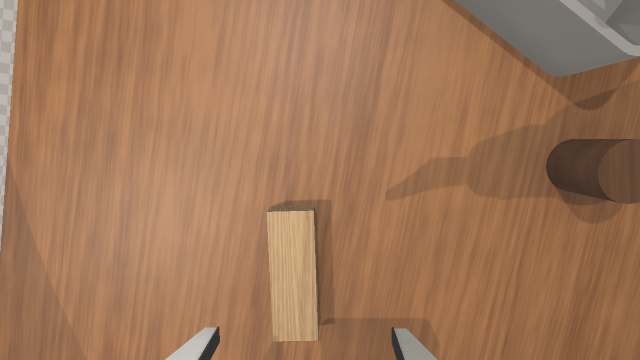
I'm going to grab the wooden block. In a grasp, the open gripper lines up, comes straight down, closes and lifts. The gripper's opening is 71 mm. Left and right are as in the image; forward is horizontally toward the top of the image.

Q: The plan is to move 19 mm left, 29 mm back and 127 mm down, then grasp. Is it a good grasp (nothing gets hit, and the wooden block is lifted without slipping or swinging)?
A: No

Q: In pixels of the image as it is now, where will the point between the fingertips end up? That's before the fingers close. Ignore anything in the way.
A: (290, 280)

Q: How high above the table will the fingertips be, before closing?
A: 31 mm
